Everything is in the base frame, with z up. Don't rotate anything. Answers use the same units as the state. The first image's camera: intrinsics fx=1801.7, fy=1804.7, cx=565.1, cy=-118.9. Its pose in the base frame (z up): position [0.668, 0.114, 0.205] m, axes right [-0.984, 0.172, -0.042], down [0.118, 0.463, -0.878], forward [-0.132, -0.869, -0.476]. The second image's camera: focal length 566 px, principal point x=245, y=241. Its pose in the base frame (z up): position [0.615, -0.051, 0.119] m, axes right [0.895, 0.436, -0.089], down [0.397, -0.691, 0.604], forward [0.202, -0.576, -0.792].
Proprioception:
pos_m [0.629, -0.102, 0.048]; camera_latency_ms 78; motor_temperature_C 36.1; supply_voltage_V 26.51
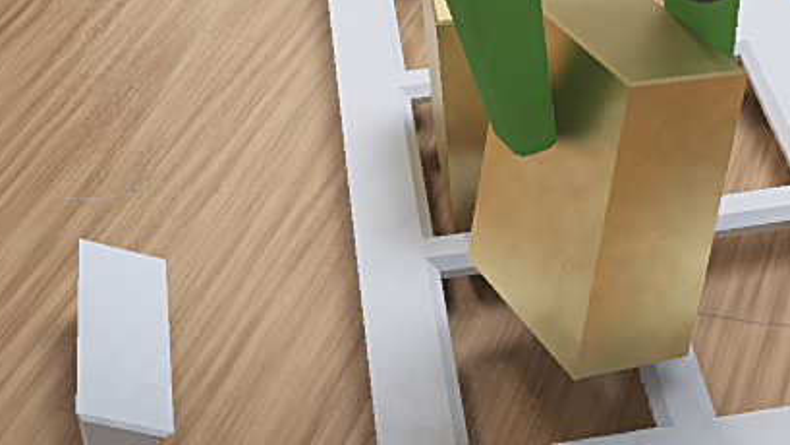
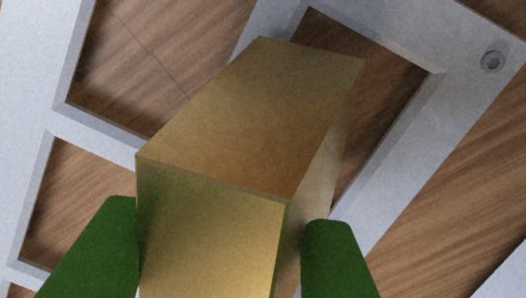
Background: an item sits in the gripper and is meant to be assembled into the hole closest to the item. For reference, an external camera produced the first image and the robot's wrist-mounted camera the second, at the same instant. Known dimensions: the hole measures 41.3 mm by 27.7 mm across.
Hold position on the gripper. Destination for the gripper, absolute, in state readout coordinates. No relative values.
[0.629, -0.102, 0.048]

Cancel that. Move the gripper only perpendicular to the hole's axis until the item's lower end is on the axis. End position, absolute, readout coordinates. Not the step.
[0.634, -0.103, 0.048]

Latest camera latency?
78 ms
